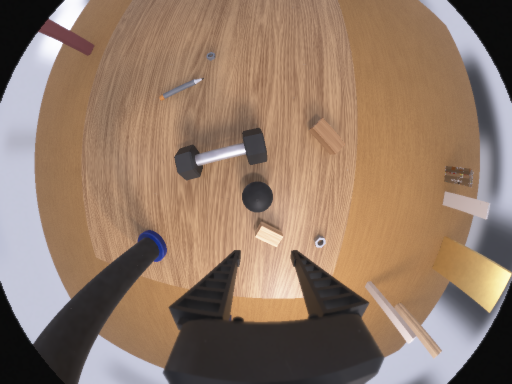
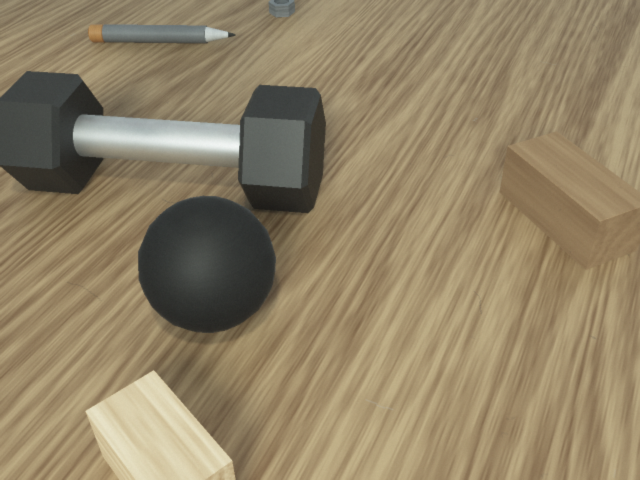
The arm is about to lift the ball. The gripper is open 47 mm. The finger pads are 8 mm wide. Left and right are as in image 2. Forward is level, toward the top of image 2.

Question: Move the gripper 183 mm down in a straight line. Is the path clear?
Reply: No.
